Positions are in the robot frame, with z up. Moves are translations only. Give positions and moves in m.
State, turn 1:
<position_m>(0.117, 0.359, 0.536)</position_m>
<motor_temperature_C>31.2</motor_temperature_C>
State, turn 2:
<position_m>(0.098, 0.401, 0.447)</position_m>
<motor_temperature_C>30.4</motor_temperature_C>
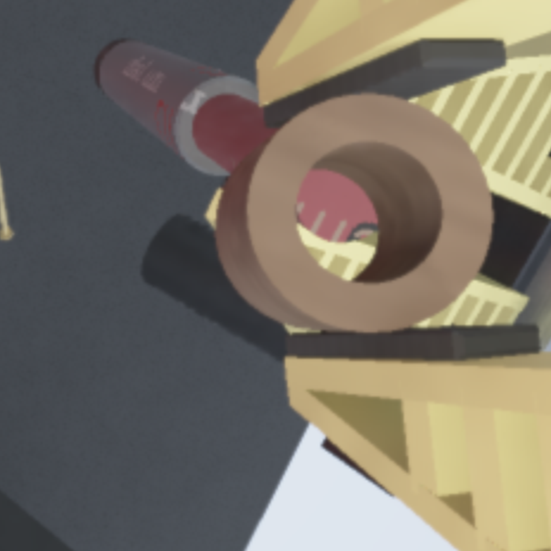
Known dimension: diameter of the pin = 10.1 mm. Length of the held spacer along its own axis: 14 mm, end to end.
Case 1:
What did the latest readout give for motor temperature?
30.4 C
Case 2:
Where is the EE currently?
(0.098, 0.401, 0.447)
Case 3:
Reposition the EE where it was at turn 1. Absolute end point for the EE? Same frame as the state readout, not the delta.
(0.117, 0.359, 0.536)
